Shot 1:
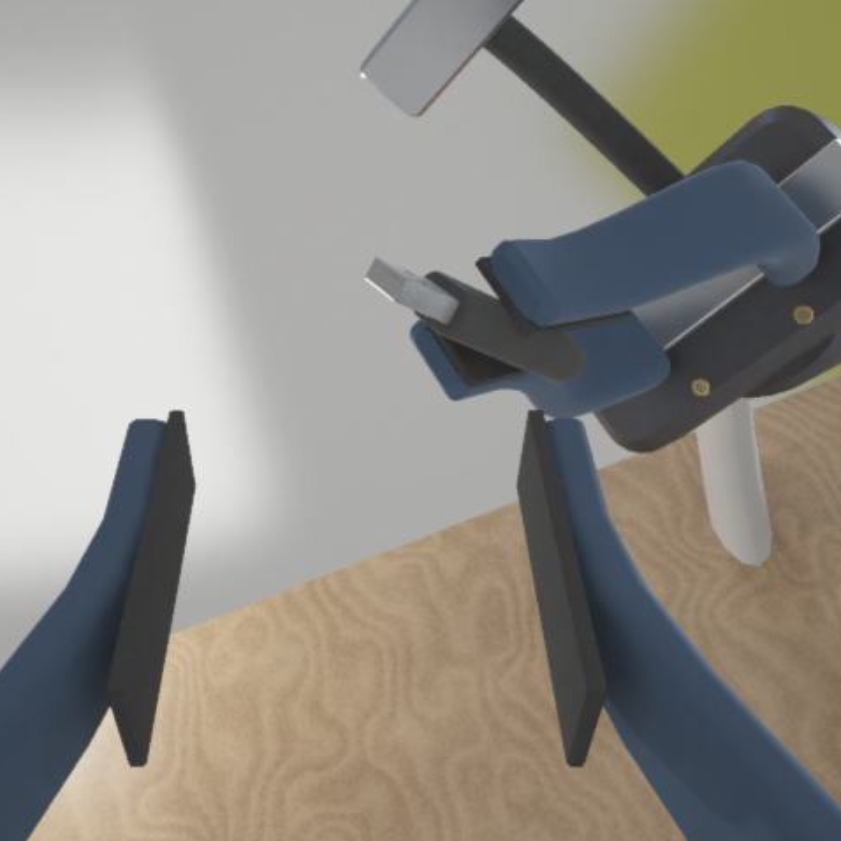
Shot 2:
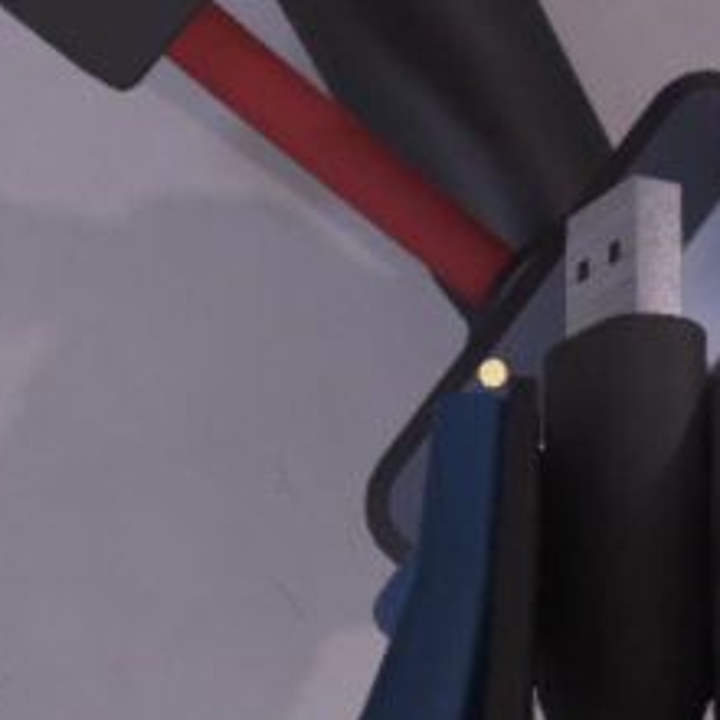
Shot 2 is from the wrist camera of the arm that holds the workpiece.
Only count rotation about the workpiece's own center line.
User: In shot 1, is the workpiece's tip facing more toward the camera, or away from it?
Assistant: toward
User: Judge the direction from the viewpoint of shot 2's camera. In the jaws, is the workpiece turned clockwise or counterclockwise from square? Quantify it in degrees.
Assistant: 28.8° clockwise
